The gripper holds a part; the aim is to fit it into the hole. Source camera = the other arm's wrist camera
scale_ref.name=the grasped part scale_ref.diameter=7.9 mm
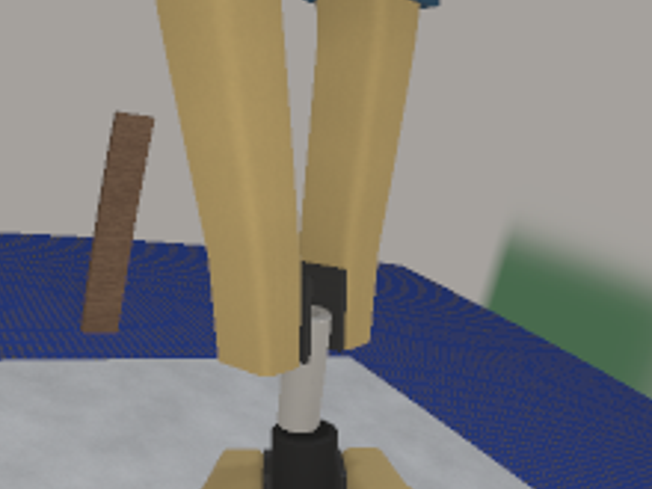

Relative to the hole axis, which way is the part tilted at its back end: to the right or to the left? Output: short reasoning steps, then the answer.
Tip at (298, 421)
10 mm back along its center line: (302, 374)
If it were straight, that would be at (298, 371)
The difference has a component of 4.6 px to the right
At about 5.51 px/mm, that's 4.6 / 5.51 = 0.8 mm
Its back end leans asin(0.8 / 10) = 5° that way, so its tip points to the left
Answer: right
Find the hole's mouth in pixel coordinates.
(304, 429)
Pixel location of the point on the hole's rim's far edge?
(304, 418)
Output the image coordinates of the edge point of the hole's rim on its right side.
(330, 429)
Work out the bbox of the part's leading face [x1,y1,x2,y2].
[277, 411, 318, 433]
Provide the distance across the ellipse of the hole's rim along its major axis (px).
52 px
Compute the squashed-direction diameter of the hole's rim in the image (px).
21 px
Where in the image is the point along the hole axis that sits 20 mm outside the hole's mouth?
(305, 325)
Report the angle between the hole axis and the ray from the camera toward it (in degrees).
65°
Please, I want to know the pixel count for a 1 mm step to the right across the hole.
5.3
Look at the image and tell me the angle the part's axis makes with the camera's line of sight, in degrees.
59°
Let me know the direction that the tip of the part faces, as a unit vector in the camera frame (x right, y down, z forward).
[-0.06, 0.89, 0.45]
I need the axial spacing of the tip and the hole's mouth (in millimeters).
1.0 mm
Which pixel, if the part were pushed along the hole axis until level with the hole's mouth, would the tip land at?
(298, 426)
